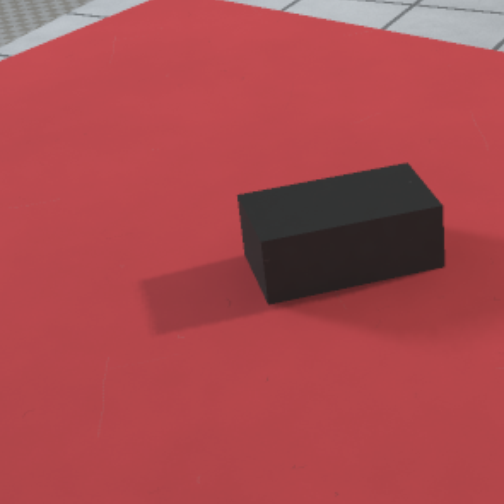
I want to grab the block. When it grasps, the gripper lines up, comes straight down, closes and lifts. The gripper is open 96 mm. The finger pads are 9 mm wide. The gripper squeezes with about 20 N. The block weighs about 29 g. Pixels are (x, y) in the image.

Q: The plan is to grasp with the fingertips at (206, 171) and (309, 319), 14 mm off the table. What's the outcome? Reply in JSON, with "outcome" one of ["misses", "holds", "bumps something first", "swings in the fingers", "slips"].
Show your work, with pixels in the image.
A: Way in: clear.
The fingers overlap it by 6 mm from their tips.
Width at the pads: 30 mm
Once gripped, the pads press on it head-on.
Weight: about 29 g
Center of mass: (340, 230), 25 mm horizontally from the middle of where it's gripped
The pads can hold that.
Answer: {"outcome": "holds"}
